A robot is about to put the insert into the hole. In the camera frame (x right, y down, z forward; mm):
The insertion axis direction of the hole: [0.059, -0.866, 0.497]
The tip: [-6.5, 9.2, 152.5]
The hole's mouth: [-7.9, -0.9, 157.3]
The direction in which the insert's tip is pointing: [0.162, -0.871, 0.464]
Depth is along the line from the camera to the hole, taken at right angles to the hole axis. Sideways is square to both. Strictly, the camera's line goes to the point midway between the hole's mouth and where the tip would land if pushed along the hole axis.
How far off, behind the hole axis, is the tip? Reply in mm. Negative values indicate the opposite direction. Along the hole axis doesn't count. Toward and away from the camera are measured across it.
1
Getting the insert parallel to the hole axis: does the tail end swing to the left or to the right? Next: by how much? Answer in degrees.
Right, 5.8°
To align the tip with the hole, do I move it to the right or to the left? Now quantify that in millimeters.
Left, 2 mm
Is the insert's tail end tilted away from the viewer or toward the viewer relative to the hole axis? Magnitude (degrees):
Away, 2.3°
